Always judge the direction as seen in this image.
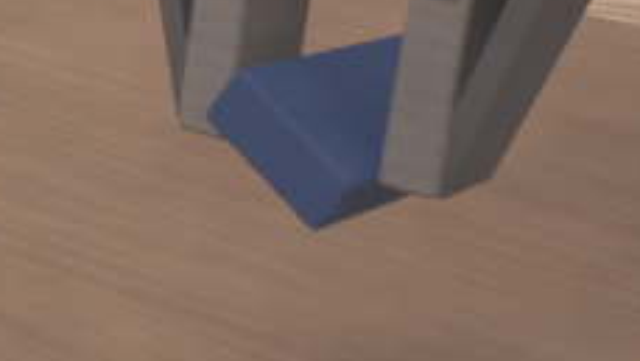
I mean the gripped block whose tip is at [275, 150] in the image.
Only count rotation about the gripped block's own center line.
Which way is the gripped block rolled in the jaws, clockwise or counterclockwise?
Clockwise

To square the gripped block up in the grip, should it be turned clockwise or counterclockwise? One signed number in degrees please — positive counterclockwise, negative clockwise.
30
